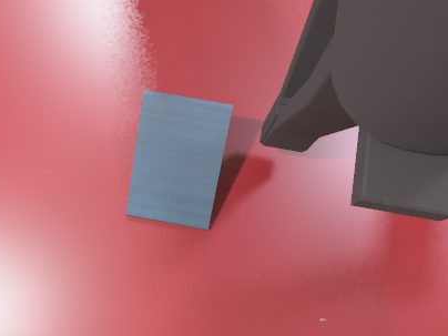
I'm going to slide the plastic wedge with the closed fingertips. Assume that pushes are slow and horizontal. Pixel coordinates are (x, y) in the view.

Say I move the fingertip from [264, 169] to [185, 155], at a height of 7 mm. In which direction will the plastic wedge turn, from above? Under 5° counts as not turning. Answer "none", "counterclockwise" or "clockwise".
none
